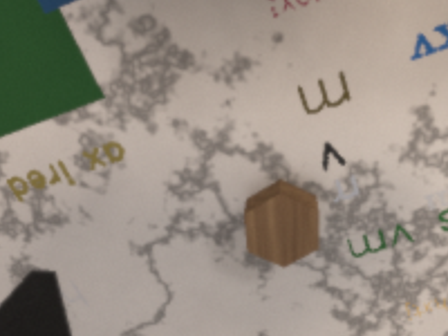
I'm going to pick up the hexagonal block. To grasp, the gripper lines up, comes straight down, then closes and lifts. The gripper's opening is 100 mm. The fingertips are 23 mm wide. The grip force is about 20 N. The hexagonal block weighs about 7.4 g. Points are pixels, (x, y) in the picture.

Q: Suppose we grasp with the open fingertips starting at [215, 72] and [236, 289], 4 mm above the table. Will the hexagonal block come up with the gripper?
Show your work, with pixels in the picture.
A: Way in: clear.
The fingers overlap it by 11 mm from their tips.
They only catch its edge, so the first finger pushes it aside.
Answer: No.
